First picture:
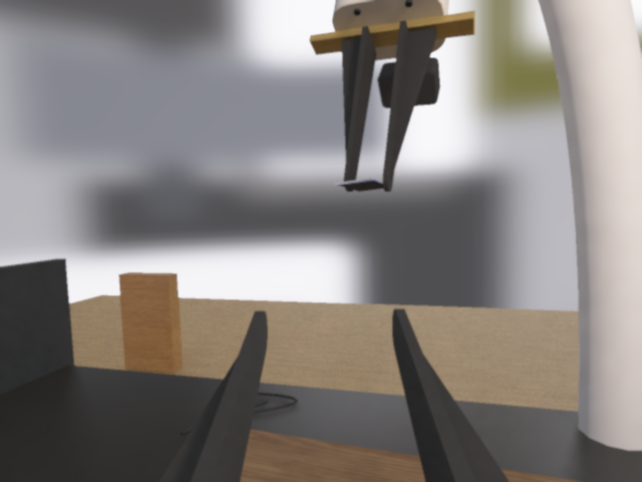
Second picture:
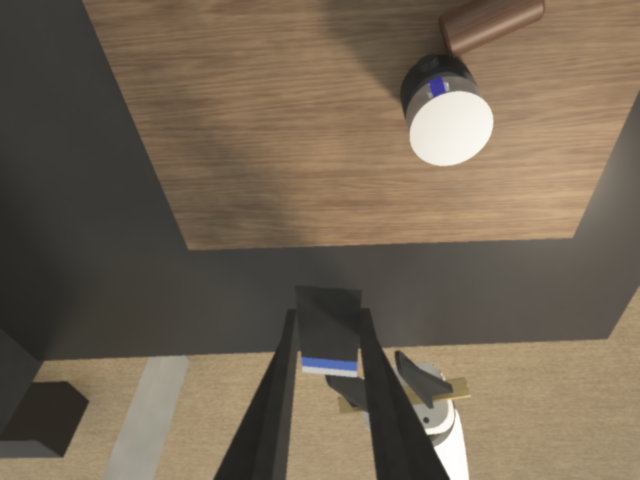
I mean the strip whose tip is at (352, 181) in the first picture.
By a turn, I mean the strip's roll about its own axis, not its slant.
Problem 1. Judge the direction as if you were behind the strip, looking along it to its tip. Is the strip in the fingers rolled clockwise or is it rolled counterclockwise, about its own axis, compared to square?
clockwise
